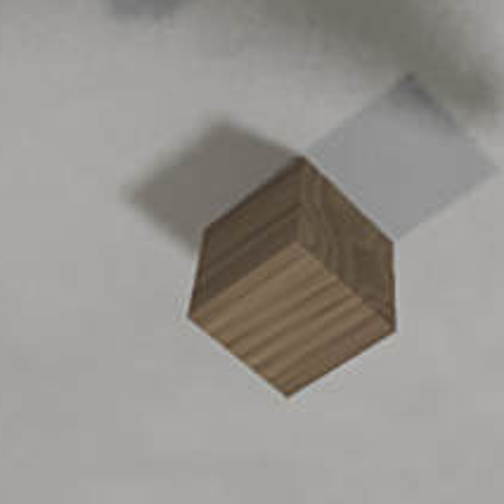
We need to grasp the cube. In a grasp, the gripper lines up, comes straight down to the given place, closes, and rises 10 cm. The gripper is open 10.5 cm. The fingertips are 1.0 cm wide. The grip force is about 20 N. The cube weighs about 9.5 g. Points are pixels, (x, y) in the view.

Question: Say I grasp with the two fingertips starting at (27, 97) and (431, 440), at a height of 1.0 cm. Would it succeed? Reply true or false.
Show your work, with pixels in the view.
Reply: Way in: clear.
The fingers overlap it by 1.5 cm from their tips.
Width at the pads: 2.4 cm
Once gripped, the pads press on it head-on.
Weight: about 9.5 g
Center of mass: (295, 278), 1.0 cm horizontally from the middle of where it's gripped
The pads can hold that.
Answer: true
